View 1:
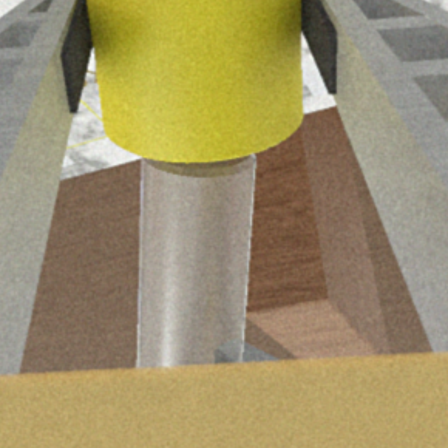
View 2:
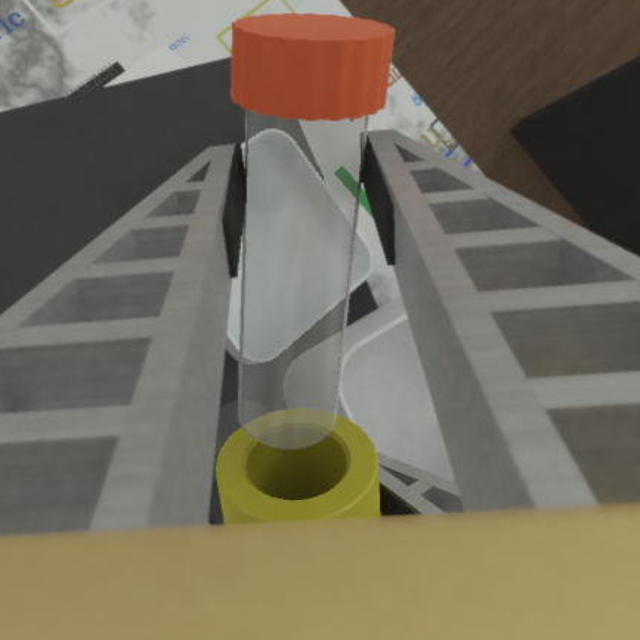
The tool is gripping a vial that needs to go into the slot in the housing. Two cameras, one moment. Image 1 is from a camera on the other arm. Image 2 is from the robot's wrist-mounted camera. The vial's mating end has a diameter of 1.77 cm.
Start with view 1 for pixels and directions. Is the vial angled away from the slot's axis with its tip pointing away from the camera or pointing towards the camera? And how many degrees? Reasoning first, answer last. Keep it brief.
Tip at (198, 148)
30 mm back along its center line: (191, 317)
If it were straight, that would be at (211, 308)
The difference has a component of 9.7 px towards the camera
At about 3.9 px/mm, that's 9.7 / 3.9 = 2.5 mm
Its tail end leans asin(2.5 / 30) = 5° that way, so its tip points away from the camera
Answer: away, 5 degrees

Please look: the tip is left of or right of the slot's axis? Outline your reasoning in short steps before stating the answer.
Tip at (198, 148), slot at (202, 117)
Gap along the axis ≈ 6.7 mm
Pushed straight in, it lands at (195, 109)
Its miss has a component of 5.8 px left
Scale that way ≈ 6.7 px/mm
Offset = 5.8 / 6.7 = 0.9 mm
Answer: left

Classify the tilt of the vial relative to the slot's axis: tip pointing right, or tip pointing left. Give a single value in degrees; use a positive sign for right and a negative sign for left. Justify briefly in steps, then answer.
Tip at (198, 148)
30 mm back along its center line: (191, 317)
If it were straight, that would be at (211, 308)
The difference has a component of 20.2 px left
At about 5.98 px/mm, that's 20.2 / 5.98 = 3.4 mm
Its tail end leans asin(3.4 / 30) = 7° that way, so its tip points right
Answer: +7

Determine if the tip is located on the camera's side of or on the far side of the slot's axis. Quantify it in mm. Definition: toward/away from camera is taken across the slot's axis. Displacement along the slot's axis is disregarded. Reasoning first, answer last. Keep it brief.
View 1: tip at (198, 148), slot at (202, 117)
View 2: tip at (286, 418), slot at (295, 458)
Let g be the gap along the axis, d the offset away from view 1's camera, and s the offset to the right in view 1
s ≈ -0.9 mm
In view 1 it looks 4.7 mm out along the axis: 0.91 g - 0.4 d = 4.7
In view 2 it looks 7.2 mm out along the axis: 0.73 g + 0.59 d - 0.34 s = 7.2
Solving: g = 6.7 mm, d = 3.4 mm
Answer: far side, 3.4 mm
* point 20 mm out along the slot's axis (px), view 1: (210, 234)
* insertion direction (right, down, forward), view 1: [-0.09, -0.93, -0.35]
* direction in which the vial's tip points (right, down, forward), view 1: [0.02, -0.96, -0.27]
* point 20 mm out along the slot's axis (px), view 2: (286, 368)
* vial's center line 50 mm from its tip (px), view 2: (304, 155)
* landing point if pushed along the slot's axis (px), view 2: (289, 446)

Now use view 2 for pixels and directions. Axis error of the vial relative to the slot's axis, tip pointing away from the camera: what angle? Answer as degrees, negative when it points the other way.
+1

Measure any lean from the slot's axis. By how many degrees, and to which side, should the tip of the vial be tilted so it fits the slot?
8° to the right

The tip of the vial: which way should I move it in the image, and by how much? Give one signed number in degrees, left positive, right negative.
-8°
